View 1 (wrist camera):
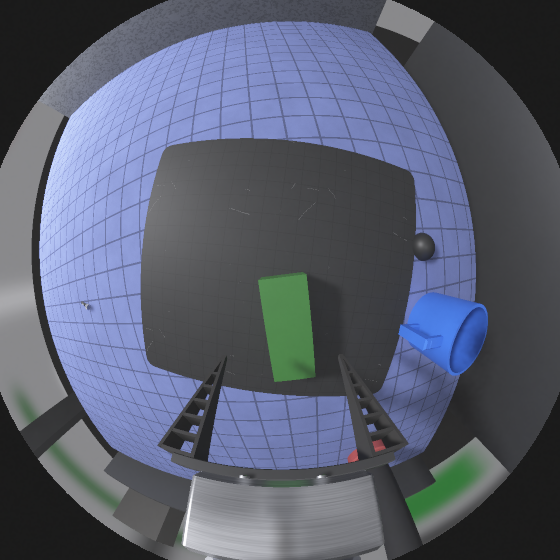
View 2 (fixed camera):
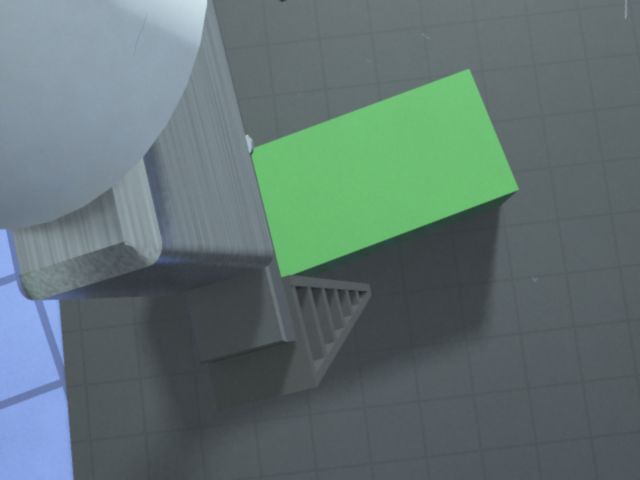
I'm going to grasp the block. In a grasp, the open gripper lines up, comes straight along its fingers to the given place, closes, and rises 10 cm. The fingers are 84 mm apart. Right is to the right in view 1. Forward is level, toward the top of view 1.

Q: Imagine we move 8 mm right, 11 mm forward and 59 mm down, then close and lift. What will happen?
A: It's held firmly, and lifts cleanly.
